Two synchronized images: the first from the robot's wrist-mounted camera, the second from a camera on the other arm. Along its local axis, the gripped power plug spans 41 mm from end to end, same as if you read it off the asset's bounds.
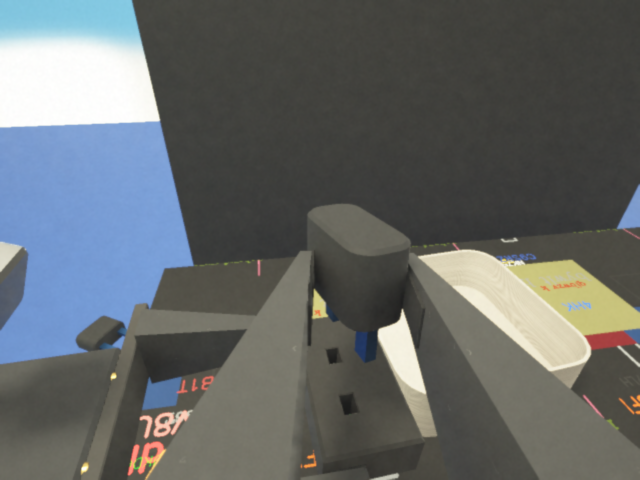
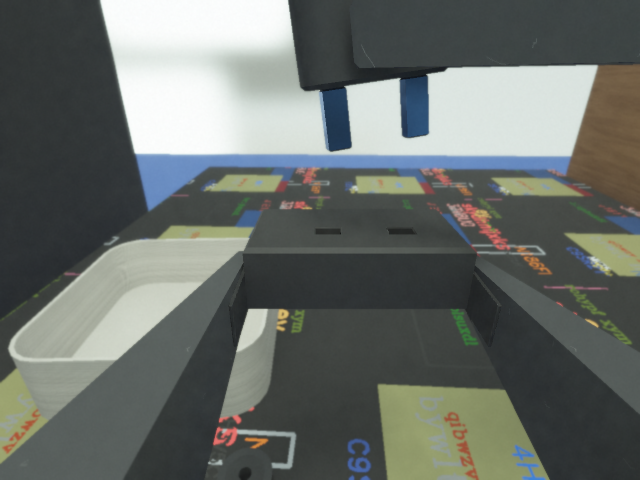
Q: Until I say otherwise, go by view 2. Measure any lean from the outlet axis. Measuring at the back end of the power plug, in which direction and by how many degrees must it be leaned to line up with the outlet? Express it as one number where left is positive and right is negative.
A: -8°

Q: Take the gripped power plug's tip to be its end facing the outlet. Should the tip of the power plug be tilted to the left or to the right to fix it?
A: The tip should be tilted to the left.

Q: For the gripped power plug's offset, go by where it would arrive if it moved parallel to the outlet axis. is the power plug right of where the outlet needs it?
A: yes

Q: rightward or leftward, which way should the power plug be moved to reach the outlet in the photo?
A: leftward
